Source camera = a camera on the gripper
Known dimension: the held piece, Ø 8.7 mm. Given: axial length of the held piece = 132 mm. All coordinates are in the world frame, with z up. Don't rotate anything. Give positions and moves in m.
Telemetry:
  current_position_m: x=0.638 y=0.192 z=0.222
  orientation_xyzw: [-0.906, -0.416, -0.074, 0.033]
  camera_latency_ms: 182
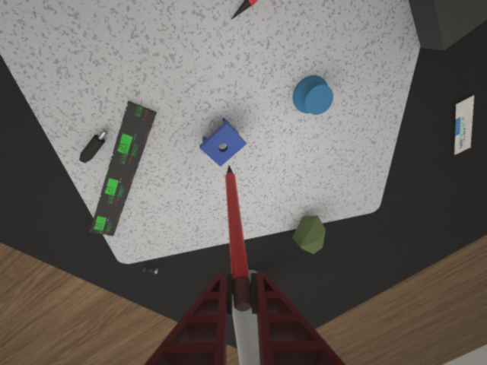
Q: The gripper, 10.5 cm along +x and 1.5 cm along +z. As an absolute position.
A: x=0.743 y=0.192 z=0.237

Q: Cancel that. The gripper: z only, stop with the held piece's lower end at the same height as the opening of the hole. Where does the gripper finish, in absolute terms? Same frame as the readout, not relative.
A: x=0.638 y=0.192 z=0.178
